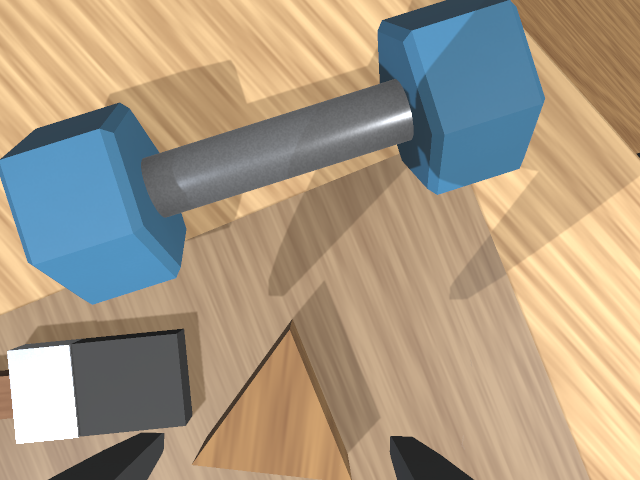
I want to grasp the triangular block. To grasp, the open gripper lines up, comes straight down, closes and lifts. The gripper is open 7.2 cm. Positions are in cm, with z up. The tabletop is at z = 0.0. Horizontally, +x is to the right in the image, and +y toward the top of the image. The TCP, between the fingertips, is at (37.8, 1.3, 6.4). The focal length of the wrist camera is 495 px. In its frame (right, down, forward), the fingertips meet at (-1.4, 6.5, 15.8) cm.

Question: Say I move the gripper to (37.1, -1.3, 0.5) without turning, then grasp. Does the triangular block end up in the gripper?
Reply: Yes.

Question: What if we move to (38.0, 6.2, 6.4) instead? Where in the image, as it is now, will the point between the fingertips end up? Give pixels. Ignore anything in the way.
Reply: (283, 288)

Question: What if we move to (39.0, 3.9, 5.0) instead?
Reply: (312, 349)

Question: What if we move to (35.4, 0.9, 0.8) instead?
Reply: (230, 399)

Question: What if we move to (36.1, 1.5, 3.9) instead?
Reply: (236, 409)

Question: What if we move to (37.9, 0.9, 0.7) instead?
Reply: (289, 398)
